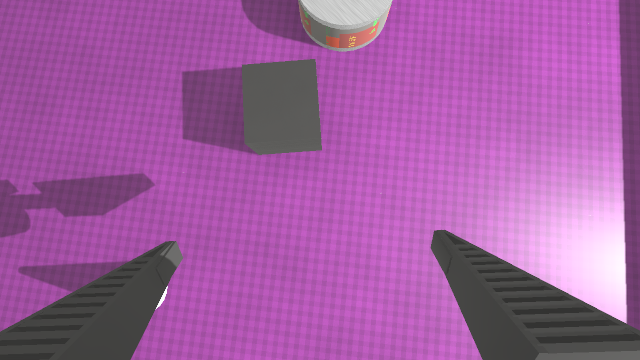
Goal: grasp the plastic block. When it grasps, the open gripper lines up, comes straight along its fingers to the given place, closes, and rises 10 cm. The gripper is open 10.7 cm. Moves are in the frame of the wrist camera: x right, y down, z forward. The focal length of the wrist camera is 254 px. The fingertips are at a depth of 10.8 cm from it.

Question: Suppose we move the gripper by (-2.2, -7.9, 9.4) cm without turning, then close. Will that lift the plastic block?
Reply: Yes.
